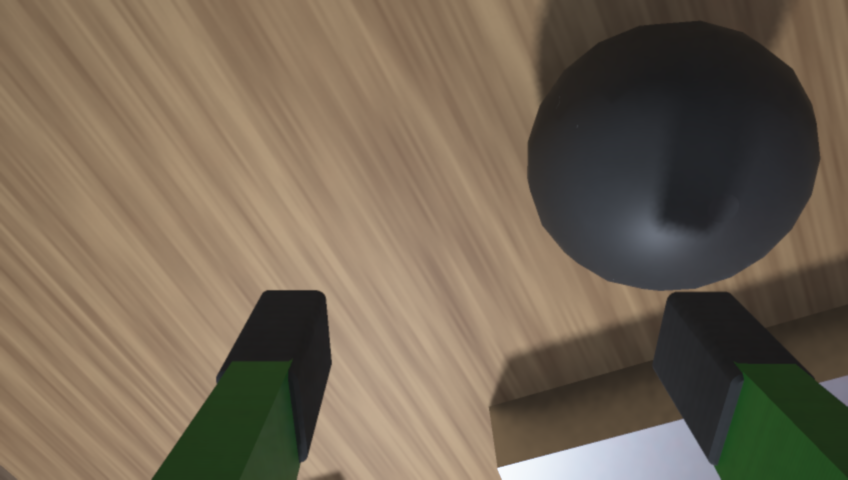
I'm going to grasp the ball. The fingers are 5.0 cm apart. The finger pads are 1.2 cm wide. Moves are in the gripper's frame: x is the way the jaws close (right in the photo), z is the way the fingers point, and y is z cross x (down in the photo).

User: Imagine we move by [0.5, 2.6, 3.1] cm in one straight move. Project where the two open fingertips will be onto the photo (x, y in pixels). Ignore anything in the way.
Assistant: [383, 347] and [605, 348]

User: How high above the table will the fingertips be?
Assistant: 3.9 cm

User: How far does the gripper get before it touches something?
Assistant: All the way
